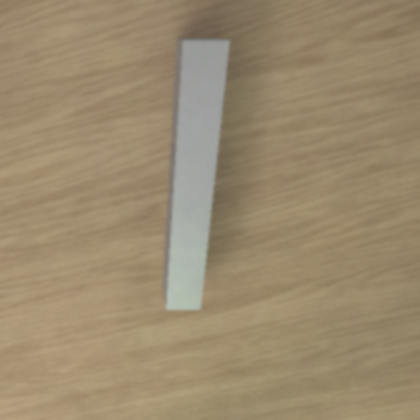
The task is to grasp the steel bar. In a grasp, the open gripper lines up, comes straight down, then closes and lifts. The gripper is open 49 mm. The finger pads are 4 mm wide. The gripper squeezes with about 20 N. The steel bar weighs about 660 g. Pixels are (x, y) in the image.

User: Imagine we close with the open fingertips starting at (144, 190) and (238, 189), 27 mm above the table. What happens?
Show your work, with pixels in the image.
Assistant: Way in: clear.
The fingers overlap it by 4 mm from their tips.
Width at the pads: 19 mm
Once gripped, the pads press on it head-on.
Weight: about 660 g
Center of mass: (189, 186), 2 mm horizontally from the middle of where it's gripped
The pads can hold that.
Answer: It's held firmly, and lifts cleanly.
